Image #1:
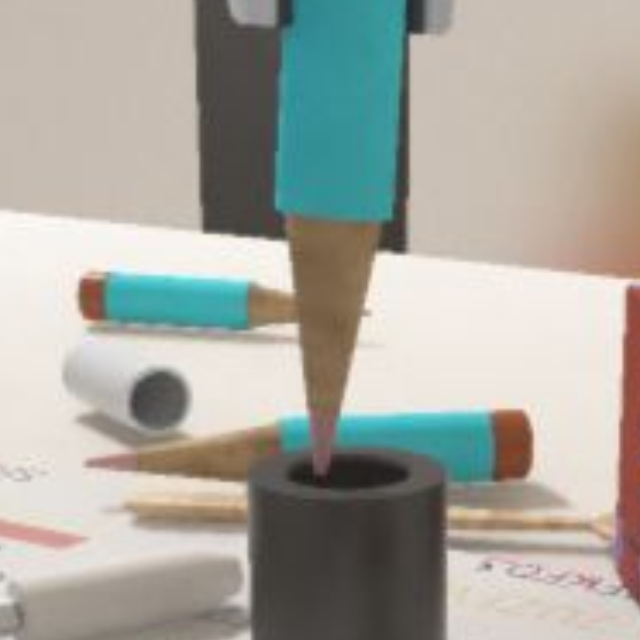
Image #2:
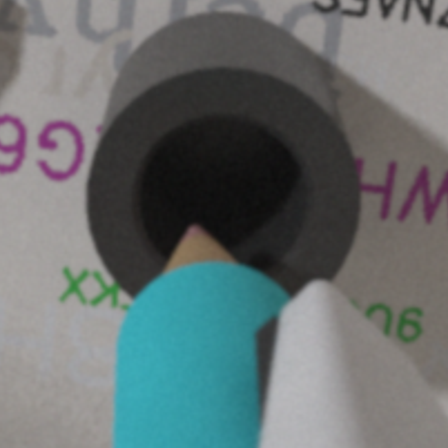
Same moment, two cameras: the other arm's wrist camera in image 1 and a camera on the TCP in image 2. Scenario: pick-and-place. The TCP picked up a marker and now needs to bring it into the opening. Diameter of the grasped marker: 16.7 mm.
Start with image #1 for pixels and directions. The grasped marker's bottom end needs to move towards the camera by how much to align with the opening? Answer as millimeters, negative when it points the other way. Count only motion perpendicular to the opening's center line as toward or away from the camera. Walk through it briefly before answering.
Image #1: leading end at [320, 472], opening at [349, 470]
Image #2: leading end at [195, 233], opening at [223, 204]
Let g be the gap along the axis, d the offset away from image #1's camera, and s the offset to the right in image #1
s ≈ -4.2 mm
In image #1 it looks -0.2 mm out along the axis: 0.96 g + 0.28 d = -0.2
In image #2 it looks 3.1 mm out along the axis: 0.28 g - 0.86 d - 0.43 s = 3.1
Solving: g = 0.2 mm, d = -1.4 mm
=> -1.4
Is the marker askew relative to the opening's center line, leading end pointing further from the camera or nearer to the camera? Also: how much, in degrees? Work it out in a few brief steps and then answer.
If it were straight, the marker would be seen about 74° from end-on
It's seen about 75° from end-on
Its rear end leans 75 - 74 = 1° further from the camera, so its leading end points nearer to the camera
=> Nearer, 1°
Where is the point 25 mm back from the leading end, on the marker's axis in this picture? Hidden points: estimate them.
[329, 312]
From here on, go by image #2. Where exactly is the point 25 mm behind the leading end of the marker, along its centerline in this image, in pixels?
[205, 302]
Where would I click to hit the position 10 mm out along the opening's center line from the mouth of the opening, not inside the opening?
[223, 231]
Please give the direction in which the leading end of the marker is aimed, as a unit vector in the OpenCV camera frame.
[-0.05, -0.34, 0.94]
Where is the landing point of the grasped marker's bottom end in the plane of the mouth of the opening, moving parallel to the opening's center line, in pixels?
[195, 232]
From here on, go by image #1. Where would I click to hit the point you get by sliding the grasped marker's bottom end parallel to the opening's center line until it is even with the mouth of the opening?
[320, 473]
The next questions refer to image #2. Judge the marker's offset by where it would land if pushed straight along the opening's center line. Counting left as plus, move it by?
-3.0 mm
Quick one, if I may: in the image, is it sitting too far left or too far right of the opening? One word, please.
left
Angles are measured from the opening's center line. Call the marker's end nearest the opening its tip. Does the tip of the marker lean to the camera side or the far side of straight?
It leans to the far side, by 2°.
